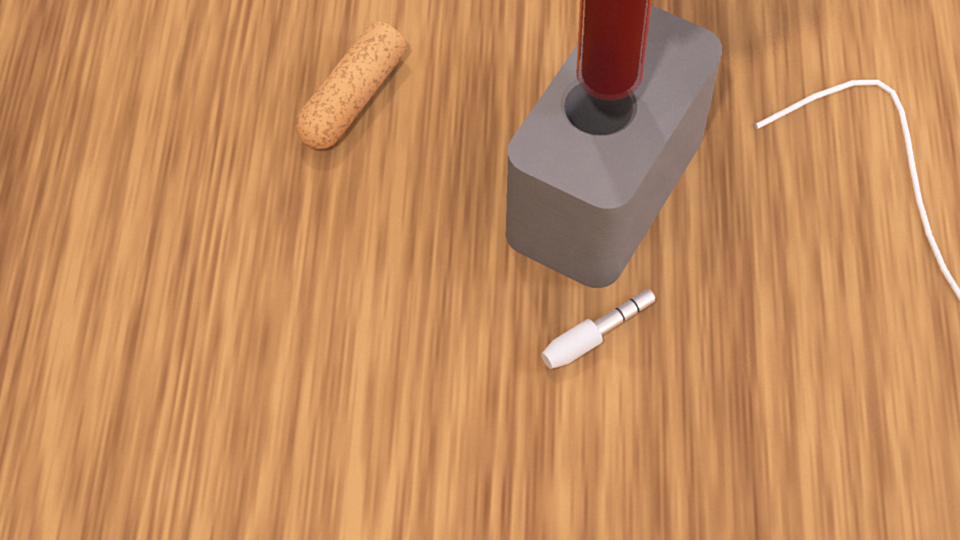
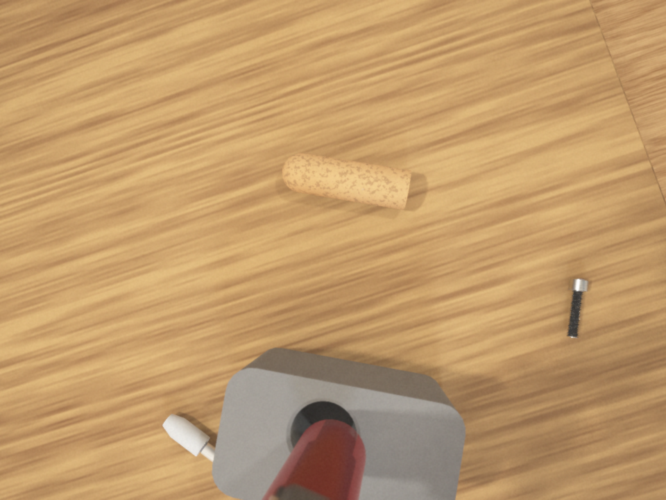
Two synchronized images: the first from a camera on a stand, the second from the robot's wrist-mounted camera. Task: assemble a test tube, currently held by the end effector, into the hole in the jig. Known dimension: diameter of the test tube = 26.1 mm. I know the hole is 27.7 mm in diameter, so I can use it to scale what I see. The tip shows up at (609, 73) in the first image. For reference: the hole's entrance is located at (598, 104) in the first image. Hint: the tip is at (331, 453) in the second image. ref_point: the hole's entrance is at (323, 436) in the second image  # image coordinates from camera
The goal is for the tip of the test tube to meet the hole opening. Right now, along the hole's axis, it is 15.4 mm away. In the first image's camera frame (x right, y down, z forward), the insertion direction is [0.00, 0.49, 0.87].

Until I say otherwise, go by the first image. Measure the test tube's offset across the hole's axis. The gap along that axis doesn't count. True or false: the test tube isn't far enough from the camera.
False
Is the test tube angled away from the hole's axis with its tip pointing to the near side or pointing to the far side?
Far side
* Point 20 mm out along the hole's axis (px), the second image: (318, 452)
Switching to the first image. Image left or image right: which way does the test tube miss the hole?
Image right
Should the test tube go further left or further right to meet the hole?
left
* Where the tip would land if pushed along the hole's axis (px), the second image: (334, 440)
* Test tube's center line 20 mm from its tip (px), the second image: (323, 473)
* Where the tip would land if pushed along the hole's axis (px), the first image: (606, 97)
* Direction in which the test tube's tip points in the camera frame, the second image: [0.13, 0.06, 0.99]
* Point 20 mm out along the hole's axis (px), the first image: (602, 73)
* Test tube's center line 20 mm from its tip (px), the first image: (612, 44)
